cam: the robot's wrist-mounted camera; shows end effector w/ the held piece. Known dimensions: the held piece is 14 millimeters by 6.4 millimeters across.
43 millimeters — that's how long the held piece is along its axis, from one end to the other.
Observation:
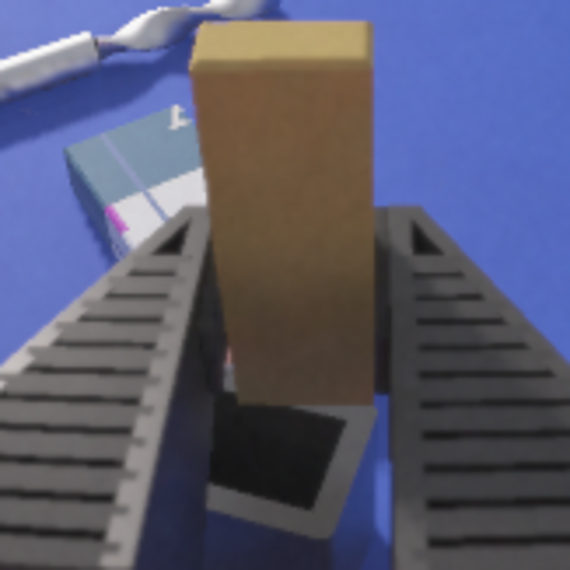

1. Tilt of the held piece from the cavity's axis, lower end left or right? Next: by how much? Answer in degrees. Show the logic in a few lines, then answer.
Lower end at (307, 384)
30 mm back along its center line: (291, 168)
If it were straight, that would be at (294, 162)
The difference has a component of 3.6 px left
At about 11.75 px/mm, that's 3.6 / 11.75 = 0.3 mm
Its back end leans asin(0.3 / 30) = 1° that way, so its lower end points right
=> right, 1°
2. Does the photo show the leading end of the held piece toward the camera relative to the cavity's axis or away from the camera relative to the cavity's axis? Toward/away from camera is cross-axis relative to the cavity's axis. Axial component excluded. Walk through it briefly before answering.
Lower end at (307, 384), cavity at (243, 442)
Gap along the axis ≈ 11.1 mm
Pushed straight in, it lands at (311, 445)
Its miss has a component of 9.8 px toward the camera
Scale that way ≈ 7.13 px/mm
Offset = 9.8 / 7.13 = 1.4 mm
=> toward
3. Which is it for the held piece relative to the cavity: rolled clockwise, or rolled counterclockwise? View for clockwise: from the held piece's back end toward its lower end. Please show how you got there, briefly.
Across its lower end, its midline runs from (247, 383) to (368, 384)
Matched to the cavity, that would run from (251, 370) to (365, 397)
So it's rolled about 16° counterclockwise
=> counterclockwise
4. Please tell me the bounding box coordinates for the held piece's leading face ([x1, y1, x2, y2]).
[245, 364, 368, 404]
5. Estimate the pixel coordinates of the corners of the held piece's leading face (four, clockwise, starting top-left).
(249, 364), (368, 365), (367, 404), (245, 403)
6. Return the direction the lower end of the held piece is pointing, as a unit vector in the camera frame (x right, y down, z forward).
[0.00, 0.73, 0.69]
